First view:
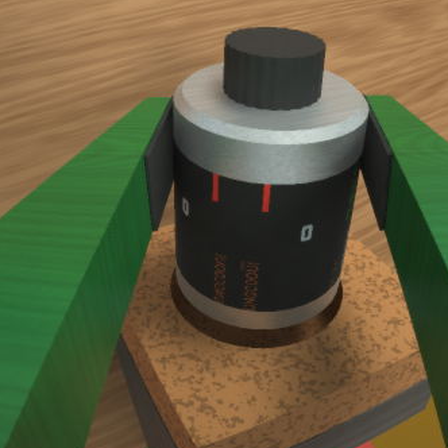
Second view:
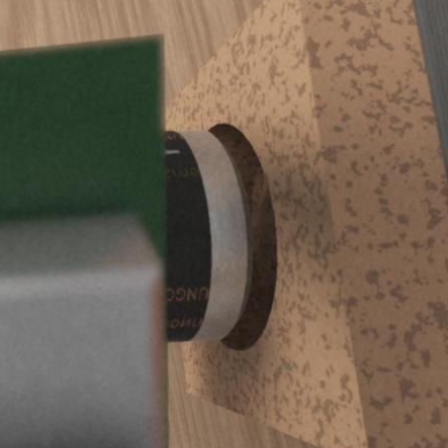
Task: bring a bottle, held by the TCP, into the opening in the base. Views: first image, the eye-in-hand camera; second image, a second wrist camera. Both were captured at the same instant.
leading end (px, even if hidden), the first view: [257, 275]
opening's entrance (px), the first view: [257, 284]
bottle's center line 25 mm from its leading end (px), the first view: [263, 203]
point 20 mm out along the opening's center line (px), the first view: [261, 228]
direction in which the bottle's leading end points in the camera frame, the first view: [-0.04, 0.92, 0.38]
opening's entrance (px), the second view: [222, 235]
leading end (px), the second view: [210, 233]
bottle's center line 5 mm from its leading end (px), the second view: [188, 234]
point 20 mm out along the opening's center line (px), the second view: [132, 238]
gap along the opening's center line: 2 mm
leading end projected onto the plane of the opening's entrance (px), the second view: [220, 232]
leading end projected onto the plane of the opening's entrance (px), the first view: [257, 281]
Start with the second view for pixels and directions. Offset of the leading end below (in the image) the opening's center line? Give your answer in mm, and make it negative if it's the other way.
0
